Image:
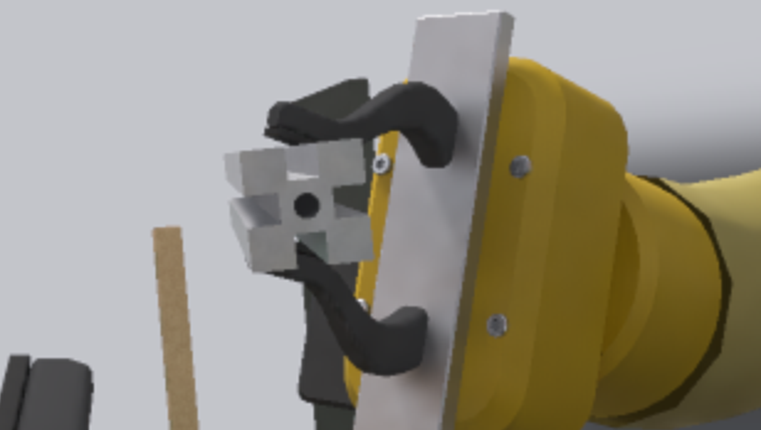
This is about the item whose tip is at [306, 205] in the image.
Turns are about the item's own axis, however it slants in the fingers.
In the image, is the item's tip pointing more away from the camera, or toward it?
toward
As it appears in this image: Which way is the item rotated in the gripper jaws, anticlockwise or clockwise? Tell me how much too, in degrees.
16° anticlockwise
